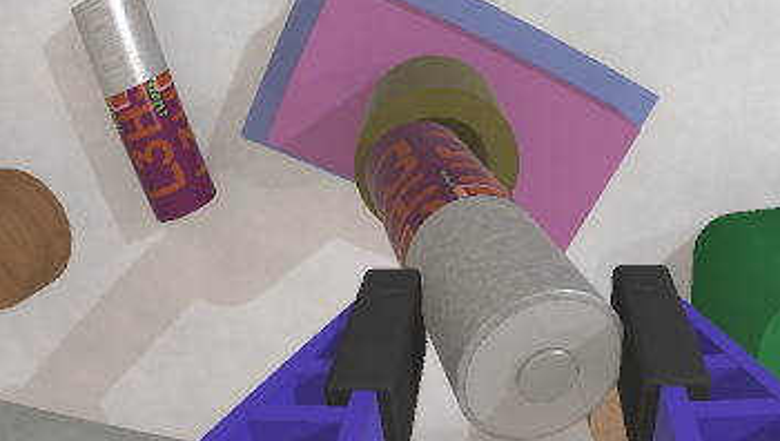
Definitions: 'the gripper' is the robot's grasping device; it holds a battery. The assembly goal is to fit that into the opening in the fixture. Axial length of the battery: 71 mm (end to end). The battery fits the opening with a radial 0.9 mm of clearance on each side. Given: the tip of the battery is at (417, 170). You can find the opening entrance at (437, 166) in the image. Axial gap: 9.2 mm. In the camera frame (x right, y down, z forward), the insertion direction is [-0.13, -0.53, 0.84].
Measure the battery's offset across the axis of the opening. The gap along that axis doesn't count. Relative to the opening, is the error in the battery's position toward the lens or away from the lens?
Toward the lens

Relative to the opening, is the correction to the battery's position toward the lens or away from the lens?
Away from the lens

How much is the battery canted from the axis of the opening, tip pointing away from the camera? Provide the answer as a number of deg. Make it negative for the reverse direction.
0.2

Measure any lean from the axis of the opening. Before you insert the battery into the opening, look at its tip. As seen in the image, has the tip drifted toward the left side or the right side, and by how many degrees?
The left side, 11.3 degrees

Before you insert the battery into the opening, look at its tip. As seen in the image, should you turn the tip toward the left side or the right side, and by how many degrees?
The right side, 11.3 degrees
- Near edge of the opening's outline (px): (434, 116)
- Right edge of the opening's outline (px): (489, 163)
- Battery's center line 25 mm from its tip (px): (447, 218)
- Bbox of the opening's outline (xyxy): [384, 116, 489, 214]
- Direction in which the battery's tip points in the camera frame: [-0.32, -0.50, 0.81]
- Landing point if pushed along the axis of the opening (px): (416, 155)
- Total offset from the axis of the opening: 0.0050 m
